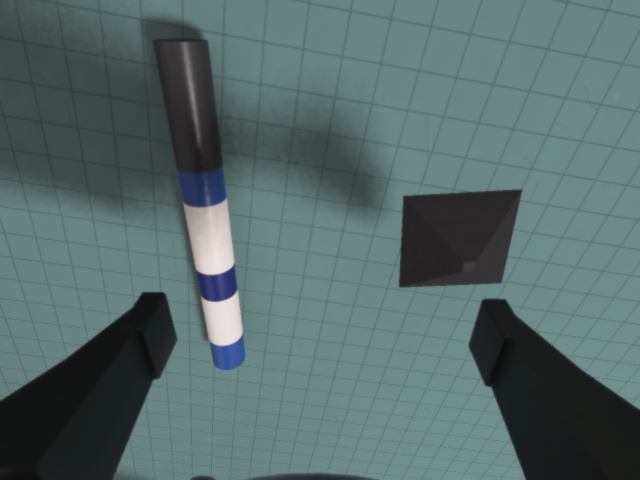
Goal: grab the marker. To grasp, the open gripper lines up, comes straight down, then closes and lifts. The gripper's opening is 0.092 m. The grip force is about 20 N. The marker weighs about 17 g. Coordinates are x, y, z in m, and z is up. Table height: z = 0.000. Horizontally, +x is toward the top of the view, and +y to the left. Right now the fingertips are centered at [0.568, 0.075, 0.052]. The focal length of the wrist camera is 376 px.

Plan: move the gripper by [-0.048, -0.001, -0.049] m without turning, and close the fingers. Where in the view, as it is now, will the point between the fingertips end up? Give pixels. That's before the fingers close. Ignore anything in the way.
[326, 323]

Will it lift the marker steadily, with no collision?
No.
